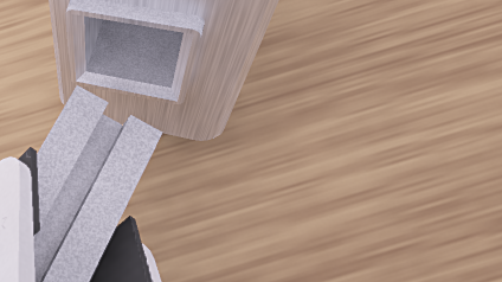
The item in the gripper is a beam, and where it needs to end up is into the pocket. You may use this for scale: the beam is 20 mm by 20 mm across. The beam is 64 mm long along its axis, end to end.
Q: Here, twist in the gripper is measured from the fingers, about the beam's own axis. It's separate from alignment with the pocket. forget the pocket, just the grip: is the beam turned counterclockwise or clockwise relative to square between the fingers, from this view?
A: counterclockwise

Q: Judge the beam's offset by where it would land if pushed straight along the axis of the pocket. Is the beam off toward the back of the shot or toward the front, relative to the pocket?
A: Toward the back

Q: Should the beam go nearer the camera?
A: Yes

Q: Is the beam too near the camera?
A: No

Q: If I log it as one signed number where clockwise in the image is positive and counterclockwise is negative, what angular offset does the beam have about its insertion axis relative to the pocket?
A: 16°

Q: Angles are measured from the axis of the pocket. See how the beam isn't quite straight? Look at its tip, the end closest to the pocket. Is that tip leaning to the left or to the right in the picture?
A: Right
